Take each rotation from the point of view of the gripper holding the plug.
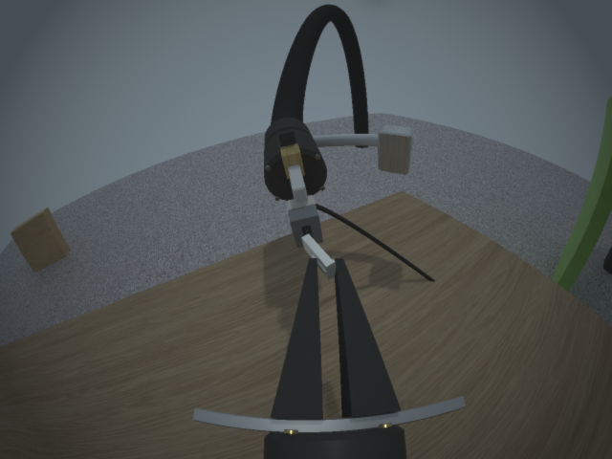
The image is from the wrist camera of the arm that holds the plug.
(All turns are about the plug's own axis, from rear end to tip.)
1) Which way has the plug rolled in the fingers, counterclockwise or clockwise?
Counterclockwise

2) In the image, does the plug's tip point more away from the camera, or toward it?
Away
